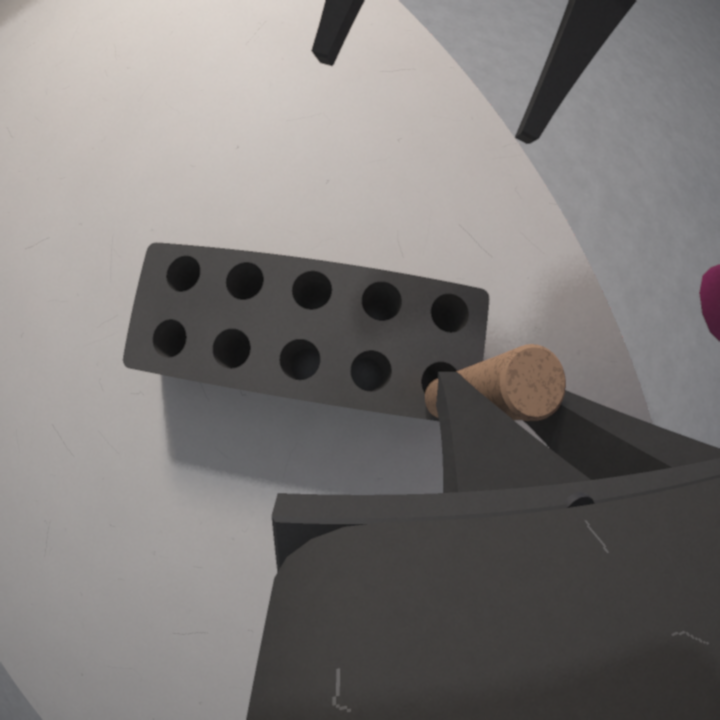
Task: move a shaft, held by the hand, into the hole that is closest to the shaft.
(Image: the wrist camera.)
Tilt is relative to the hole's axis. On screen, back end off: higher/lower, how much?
Higher, 3°

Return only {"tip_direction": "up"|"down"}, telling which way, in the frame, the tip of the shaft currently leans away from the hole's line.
{"tip_direction": "down"}

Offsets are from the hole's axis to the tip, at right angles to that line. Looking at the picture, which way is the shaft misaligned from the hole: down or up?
Down

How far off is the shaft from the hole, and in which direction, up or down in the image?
7.8 mm down
